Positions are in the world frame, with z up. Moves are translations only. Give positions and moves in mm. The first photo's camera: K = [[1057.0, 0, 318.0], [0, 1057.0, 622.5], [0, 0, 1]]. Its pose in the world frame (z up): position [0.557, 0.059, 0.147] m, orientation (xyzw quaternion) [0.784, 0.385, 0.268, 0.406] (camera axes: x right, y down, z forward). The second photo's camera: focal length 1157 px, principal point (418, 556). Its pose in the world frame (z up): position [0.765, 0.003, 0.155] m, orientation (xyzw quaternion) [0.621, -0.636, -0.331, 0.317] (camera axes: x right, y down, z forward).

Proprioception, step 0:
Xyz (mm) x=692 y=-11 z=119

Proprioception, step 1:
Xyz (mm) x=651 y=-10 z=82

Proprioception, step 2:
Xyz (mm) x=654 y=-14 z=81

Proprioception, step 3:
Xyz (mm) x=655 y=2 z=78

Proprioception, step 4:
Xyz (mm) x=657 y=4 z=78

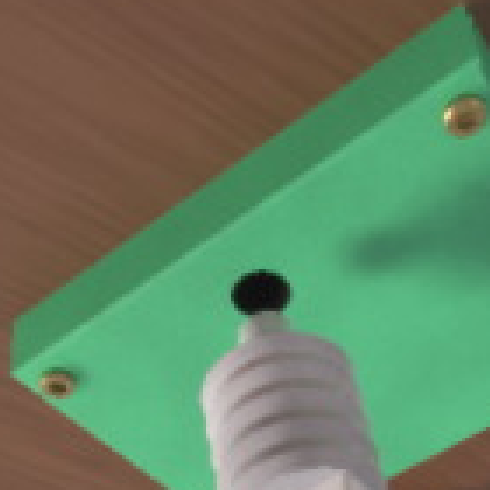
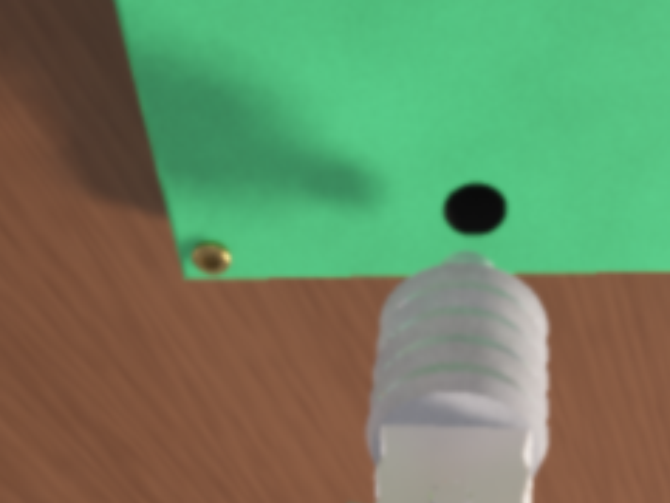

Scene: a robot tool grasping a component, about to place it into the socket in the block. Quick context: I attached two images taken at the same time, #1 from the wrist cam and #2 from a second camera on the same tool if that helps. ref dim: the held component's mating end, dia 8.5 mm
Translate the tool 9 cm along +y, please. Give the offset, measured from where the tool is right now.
x=0 y=90 z=0
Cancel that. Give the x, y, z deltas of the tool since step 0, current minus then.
x=-35 y=15 z=-41
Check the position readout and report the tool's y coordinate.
4 mm
